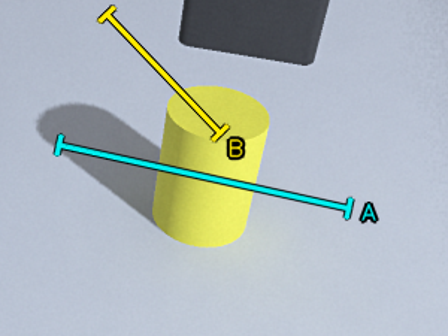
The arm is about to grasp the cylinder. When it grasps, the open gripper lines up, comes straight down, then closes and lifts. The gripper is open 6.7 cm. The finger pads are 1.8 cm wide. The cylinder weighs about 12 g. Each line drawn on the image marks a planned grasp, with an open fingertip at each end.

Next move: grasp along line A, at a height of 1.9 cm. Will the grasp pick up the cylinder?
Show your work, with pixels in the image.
Open fingertips: [59, 145] and [348, 208]
Way in: clear.
The fingers overlap it by 1.2 cm from their tips.
Width at the pads: 2.2 cm
Once gripped, the pads press on it about 5° from head-on.
Weight: about 12 g
Center of mass: [208, 166], 0.7 cm horizontally from the middle of where it's gripped
The pads can hold that.
Answer: Yes.
